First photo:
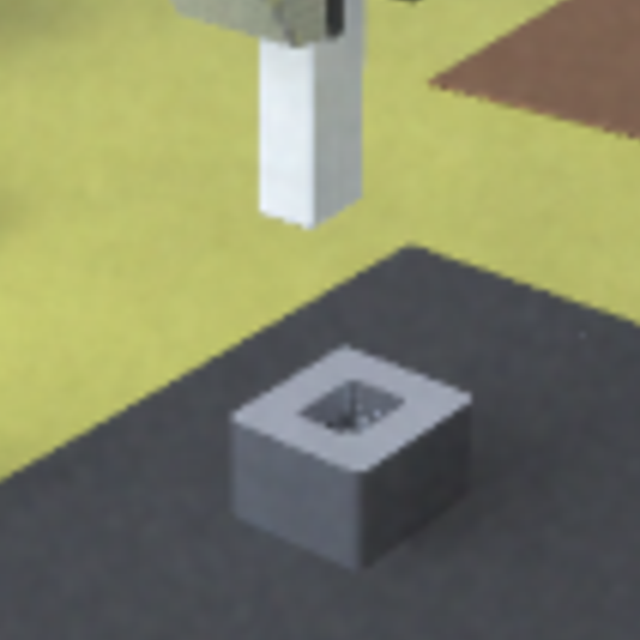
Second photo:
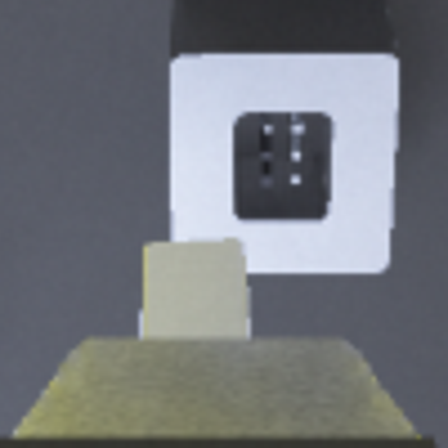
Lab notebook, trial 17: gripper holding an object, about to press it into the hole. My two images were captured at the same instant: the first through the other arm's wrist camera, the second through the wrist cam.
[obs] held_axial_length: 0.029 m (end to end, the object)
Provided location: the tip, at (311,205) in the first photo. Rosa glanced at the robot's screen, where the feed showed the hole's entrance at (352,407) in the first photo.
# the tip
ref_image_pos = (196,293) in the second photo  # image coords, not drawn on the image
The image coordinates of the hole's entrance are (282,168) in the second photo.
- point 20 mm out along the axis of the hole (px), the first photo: (353,246)
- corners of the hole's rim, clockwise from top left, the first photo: (293,414), (351,377), (410,400), (352,438)
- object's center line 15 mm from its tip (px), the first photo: (311,80)
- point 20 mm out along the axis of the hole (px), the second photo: (292,297)
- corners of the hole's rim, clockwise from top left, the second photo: (233,112), (333,112), (329,221), (233,222)
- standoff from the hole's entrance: 22 mm
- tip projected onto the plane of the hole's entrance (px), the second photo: (196,150)
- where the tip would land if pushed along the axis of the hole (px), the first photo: (311,380)
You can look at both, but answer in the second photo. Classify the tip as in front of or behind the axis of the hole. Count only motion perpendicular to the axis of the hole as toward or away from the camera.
in front
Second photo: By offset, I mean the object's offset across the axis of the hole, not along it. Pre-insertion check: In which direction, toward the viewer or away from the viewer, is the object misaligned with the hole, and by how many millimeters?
Toward the viewer, 2 mm
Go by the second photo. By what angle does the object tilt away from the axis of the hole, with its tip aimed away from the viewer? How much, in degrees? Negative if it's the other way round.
-1
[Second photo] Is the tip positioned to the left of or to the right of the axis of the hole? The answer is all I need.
left
